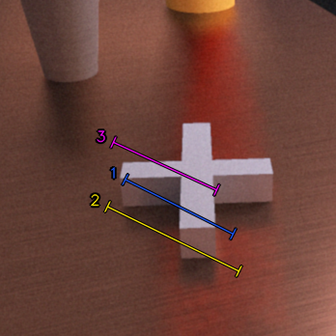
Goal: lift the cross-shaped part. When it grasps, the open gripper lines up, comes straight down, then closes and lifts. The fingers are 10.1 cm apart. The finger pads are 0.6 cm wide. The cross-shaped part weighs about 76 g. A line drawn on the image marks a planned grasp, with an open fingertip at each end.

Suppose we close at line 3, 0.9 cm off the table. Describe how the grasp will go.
A finger hits the cross-shaped part on the way in.
